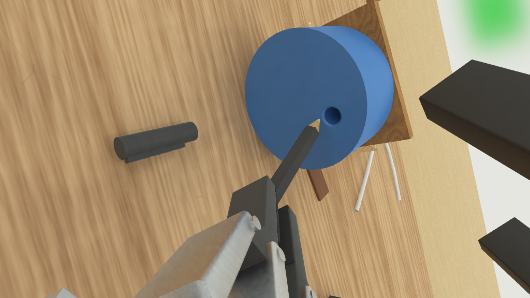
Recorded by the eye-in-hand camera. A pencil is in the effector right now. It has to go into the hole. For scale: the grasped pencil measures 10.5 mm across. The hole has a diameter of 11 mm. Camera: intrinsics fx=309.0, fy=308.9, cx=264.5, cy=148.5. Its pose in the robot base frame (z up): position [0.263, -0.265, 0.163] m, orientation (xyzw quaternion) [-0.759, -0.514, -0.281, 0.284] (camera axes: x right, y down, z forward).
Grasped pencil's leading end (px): [319, 119]
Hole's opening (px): [331, 116]
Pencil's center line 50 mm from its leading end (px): [285, 173]
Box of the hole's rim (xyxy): [323, 107, 339, 125]
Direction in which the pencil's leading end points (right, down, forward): [0.47, -0.63, 0.62]
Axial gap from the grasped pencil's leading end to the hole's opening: 0.3 mm
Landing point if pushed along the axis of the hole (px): [319, 119]
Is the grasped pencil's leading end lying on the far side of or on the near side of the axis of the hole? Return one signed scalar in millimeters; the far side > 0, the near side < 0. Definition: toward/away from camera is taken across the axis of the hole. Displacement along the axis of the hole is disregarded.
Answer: 8.5
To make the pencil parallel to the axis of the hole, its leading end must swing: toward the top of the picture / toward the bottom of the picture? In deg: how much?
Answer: Down, 20.7 deg
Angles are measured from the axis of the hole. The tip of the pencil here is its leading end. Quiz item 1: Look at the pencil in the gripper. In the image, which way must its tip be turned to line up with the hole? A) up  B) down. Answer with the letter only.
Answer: B
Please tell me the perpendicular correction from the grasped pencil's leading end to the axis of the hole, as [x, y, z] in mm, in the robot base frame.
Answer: [0.0, 0.0, 8.7]
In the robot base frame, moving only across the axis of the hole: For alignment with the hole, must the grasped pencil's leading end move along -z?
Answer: No
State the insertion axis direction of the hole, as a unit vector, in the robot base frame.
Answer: [0.00, 1.00, 0.00]
